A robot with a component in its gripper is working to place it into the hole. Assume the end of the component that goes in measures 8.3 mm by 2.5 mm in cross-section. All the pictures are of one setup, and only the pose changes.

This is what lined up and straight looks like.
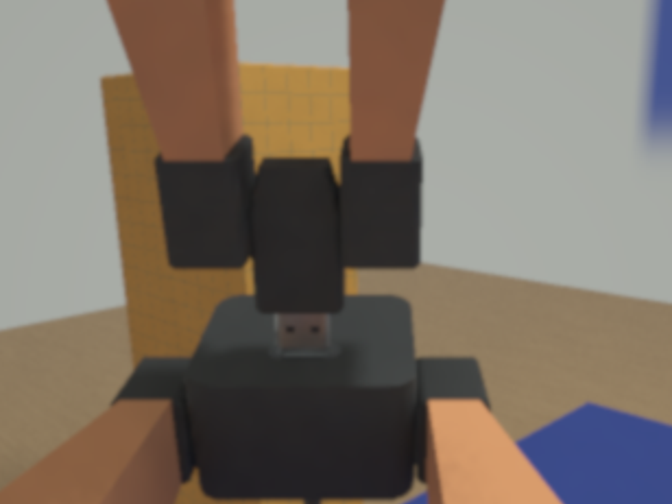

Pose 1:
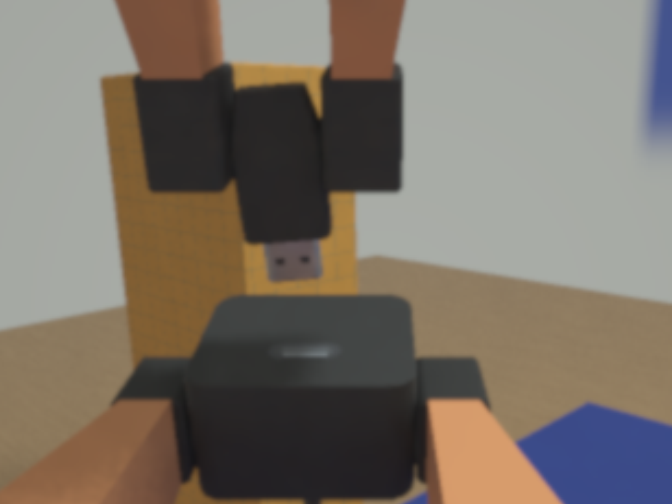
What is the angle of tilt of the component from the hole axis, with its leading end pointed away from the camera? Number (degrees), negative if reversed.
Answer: -0.8
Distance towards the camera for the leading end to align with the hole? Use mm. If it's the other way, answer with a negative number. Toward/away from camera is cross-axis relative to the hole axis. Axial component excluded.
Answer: 4.6
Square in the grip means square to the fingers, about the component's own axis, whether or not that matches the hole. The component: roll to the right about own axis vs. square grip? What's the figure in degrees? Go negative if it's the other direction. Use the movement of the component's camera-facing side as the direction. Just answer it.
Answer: 2.4
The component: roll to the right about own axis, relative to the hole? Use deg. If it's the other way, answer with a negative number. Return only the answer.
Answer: 2.4
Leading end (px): (295, 278)
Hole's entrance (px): (304, 351)

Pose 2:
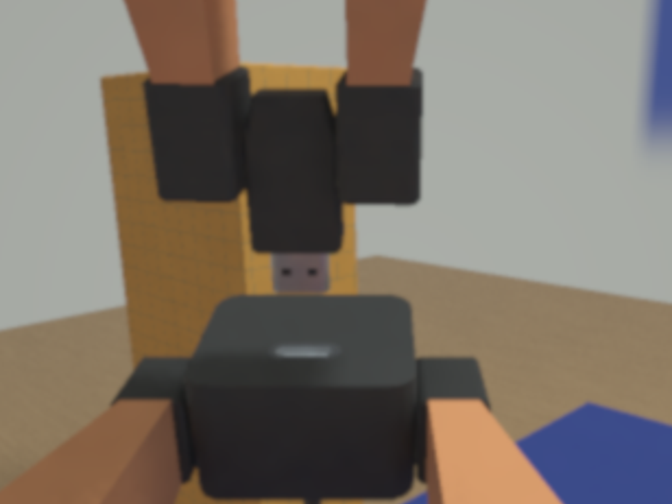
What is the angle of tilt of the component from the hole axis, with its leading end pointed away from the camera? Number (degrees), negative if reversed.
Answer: -0.2
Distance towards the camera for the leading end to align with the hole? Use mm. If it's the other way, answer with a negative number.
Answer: 0.2
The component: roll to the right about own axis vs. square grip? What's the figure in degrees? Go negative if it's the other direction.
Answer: 2.7
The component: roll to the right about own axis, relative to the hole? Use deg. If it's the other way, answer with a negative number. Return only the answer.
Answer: 0.0
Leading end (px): (301, 290)
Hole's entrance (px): (304, 351)

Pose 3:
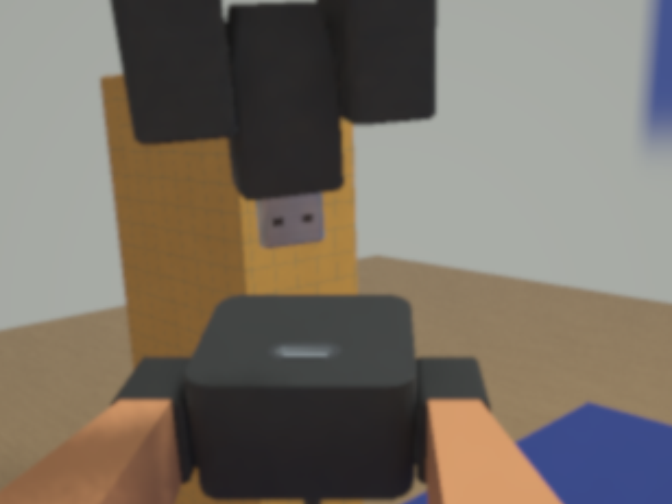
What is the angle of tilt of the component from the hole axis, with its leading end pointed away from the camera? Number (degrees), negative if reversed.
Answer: -0.2
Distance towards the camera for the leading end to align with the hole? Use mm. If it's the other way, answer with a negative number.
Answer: -9.5
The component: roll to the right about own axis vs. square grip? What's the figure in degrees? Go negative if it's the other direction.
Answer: 0.0
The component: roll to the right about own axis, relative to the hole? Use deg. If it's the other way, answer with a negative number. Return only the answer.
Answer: 19.2
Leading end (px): (292, 242)
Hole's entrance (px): (304, 351)

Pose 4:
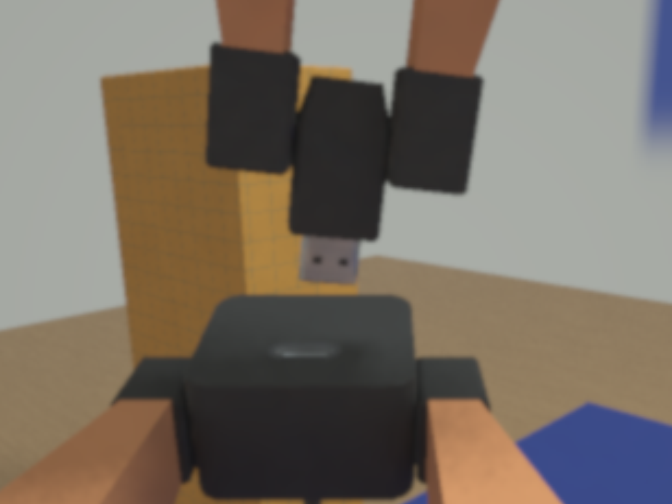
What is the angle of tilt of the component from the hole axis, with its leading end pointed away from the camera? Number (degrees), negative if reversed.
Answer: -7.9
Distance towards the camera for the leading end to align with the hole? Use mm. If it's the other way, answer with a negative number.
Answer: -0.6
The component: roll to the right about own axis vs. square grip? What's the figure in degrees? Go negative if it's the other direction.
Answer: 5.0
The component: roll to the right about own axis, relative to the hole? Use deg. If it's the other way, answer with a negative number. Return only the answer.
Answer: 7.7
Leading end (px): (327, 281)
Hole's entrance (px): (304, 351)

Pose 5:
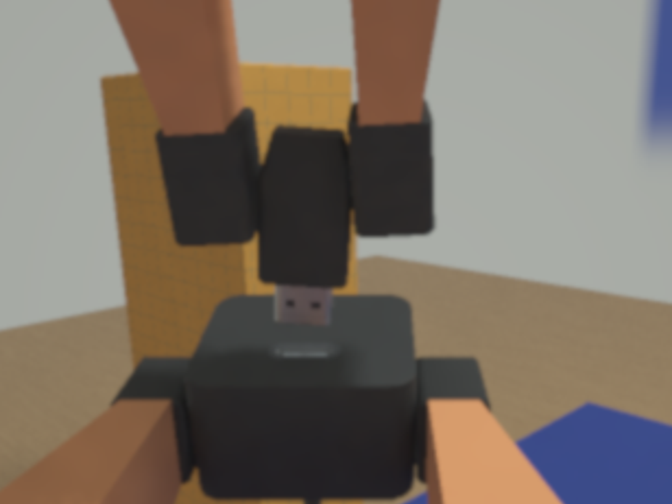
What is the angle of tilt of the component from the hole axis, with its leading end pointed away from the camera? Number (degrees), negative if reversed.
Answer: -1.2
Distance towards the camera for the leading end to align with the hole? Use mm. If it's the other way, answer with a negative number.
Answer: -0.2
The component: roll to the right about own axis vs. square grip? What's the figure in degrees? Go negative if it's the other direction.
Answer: 0.2
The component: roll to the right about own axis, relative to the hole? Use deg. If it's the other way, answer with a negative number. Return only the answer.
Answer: 0.0
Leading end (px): (303, 321)
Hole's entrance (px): (304, 351)

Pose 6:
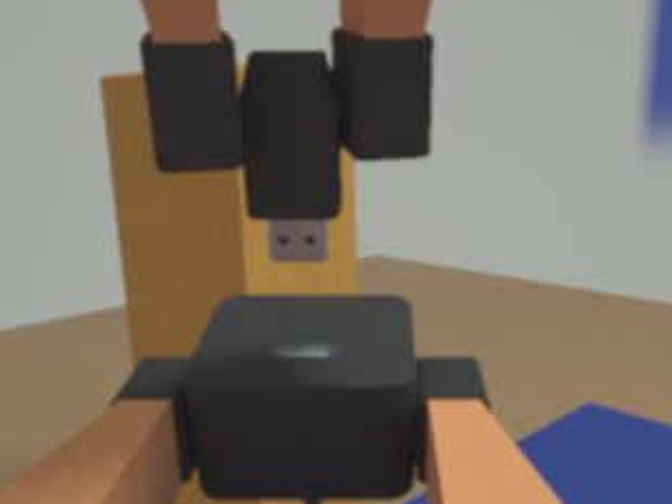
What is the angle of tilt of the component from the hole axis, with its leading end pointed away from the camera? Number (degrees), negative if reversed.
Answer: -0.1
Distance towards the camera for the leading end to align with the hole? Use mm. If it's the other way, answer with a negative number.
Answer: 0.1
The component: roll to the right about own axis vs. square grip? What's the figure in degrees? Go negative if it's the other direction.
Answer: -14.4
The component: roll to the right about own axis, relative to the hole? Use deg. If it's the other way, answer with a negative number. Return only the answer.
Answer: 0.0
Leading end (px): (298, 259)
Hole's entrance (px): (304, 351)

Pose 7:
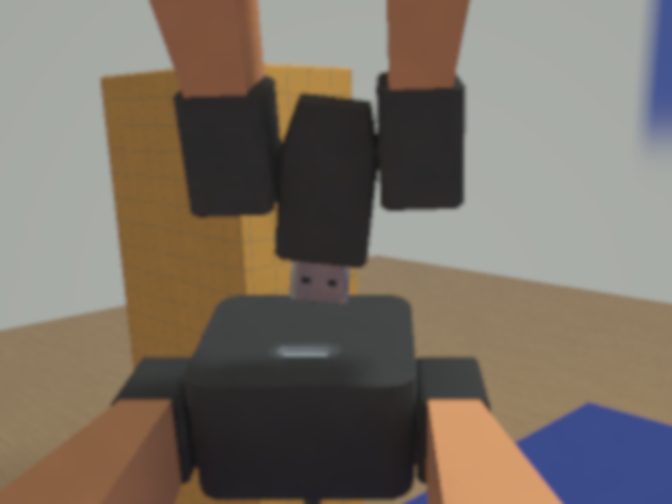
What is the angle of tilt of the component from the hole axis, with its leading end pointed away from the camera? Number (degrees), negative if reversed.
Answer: 2.0
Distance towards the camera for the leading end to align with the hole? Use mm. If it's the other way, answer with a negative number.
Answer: -2.2
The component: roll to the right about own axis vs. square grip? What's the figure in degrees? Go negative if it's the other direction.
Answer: -0.1
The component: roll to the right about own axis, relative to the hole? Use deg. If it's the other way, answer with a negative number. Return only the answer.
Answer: 0.0
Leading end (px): (318, 299)
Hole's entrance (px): (304, 351)
